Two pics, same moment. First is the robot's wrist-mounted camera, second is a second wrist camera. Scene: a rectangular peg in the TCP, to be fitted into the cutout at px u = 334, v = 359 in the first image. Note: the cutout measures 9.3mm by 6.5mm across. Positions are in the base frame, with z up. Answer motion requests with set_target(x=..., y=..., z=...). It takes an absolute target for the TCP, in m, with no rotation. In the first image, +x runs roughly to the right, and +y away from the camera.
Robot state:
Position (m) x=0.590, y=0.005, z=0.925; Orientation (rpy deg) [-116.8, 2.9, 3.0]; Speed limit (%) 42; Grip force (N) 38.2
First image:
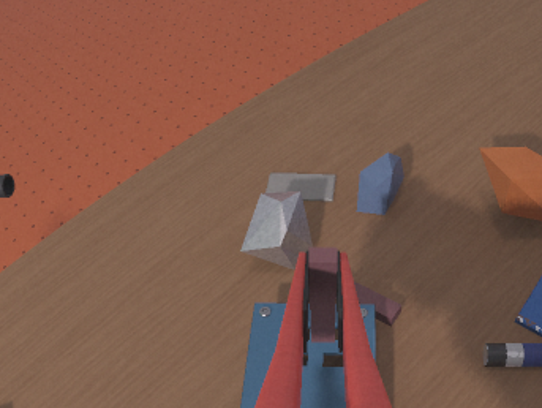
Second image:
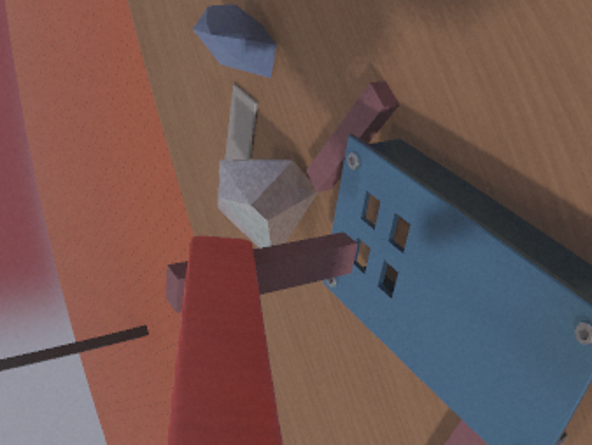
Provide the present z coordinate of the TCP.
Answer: 0.925 m
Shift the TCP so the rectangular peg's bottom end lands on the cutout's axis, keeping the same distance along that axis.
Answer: set_target(x=0.594, y=0.002, z=0.925)
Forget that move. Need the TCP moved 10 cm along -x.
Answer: set_target(x=0.490, y=0.005, z=0.925)
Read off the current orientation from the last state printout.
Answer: [-116.8, 2.9, 3.0]
